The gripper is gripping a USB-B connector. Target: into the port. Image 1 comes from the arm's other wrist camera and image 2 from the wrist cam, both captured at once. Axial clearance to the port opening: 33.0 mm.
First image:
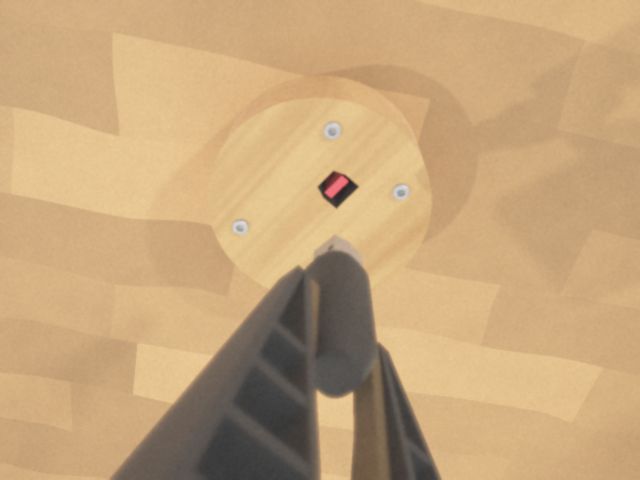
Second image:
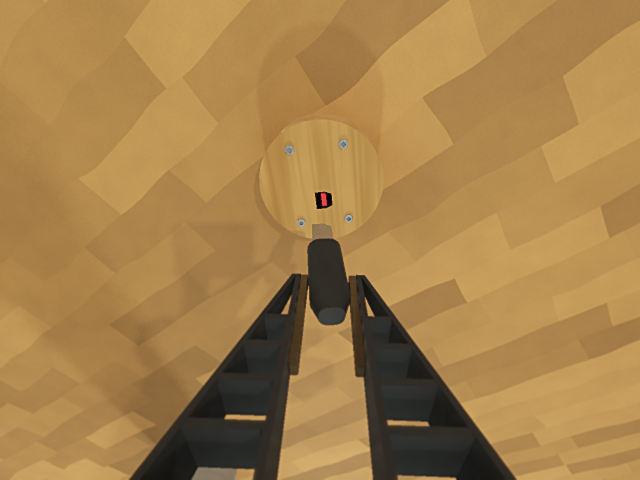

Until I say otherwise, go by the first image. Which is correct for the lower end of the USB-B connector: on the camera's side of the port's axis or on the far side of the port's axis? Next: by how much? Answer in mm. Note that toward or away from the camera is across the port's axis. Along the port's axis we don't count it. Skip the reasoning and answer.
far side, 0.2 mm

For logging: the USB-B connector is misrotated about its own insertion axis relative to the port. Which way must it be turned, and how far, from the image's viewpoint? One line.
counterclockwise 7 degrees

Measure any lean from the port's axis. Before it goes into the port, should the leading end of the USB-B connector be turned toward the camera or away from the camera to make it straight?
toward

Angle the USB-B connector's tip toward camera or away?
toward
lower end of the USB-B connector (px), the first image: (335, 254)
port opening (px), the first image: (336, 188)
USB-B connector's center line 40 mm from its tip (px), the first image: (335, 367)
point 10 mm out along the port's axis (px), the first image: (336, 205)
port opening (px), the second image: (323, 200)
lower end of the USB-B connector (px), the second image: (321, 232)
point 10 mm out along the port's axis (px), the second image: (323, 208)
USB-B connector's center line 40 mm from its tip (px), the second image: (331, 311)
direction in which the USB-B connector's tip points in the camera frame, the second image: [-0.06, -0.57, 0.82]
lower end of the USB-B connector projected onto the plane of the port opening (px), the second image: (323, 200)
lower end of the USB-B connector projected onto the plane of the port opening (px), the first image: (336, 188)

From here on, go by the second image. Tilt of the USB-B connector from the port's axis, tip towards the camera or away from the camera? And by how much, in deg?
towards, 5°

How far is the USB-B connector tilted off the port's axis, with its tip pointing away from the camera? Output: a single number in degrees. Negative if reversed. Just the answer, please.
-5
